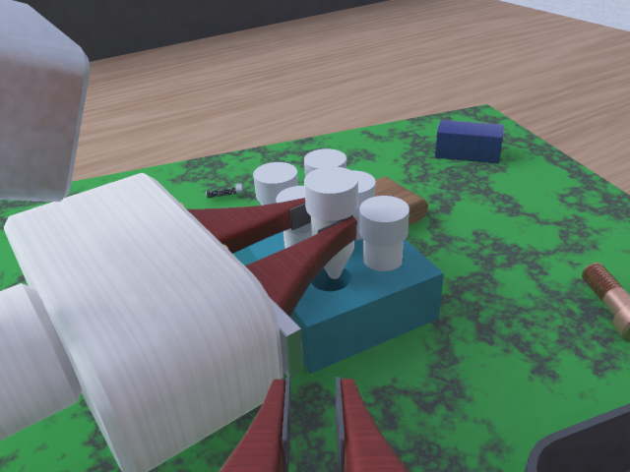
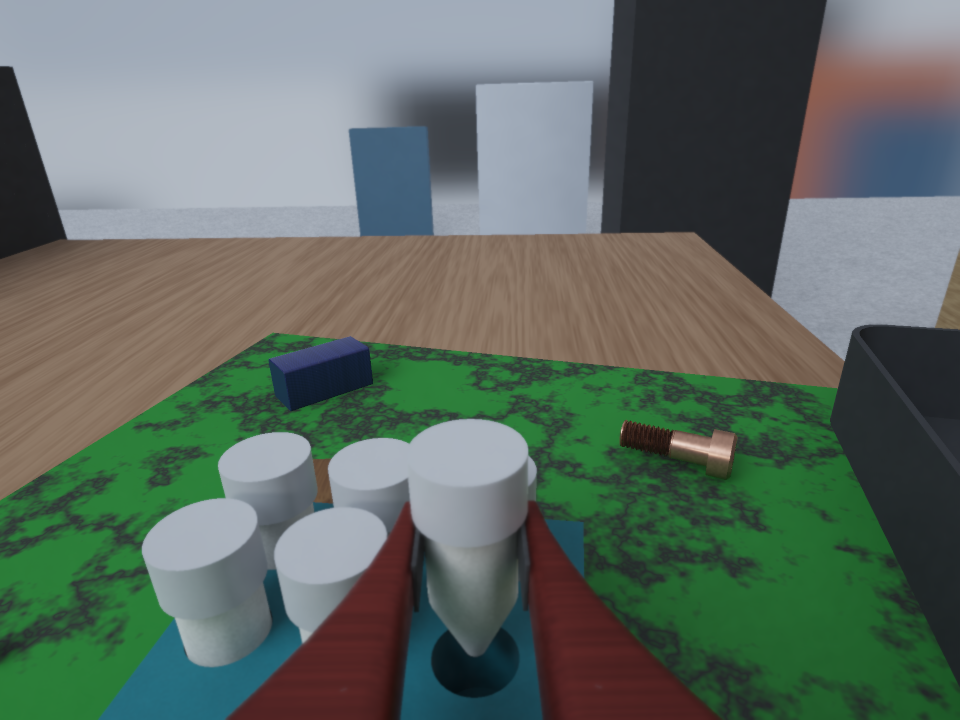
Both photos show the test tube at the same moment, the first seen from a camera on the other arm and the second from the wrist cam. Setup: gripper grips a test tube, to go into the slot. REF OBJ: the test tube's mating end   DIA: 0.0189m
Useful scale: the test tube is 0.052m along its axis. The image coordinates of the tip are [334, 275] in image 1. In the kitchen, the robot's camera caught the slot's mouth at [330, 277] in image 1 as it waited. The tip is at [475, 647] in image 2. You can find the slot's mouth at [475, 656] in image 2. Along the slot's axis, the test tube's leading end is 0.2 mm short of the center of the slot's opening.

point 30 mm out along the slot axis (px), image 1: [328, 225]
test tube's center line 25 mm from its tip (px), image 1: [333, 232]
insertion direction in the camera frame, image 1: [0.04, 0.81, 0.59]
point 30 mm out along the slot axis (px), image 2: [470, 550]
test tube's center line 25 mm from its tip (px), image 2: [471, 561]
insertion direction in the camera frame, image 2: [0.03, 0.91, 0.42]
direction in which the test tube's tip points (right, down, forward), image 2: [0.03, 0.91, 0.42]
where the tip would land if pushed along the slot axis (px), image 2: [475, 647]
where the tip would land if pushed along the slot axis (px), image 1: [334, 276]
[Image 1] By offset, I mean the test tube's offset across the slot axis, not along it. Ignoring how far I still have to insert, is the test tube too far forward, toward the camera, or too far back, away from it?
It's too far back.
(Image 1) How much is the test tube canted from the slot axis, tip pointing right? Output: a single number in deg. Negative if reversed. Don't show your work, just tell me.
0.0
